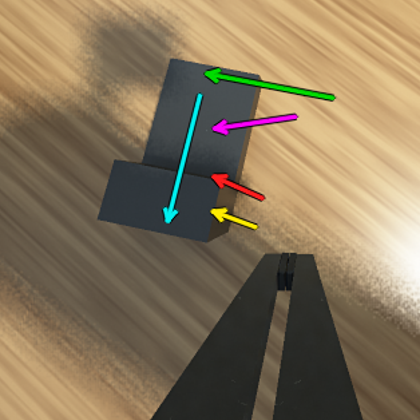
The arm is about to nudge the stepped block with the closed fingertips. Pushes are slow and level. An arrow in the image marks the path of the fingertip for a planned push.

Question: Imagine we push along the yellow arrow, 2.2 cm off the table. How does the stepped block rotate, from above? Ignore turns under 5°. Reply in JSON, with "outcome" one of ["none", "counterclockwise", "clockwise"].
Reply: {"outcome": "clockwise"}
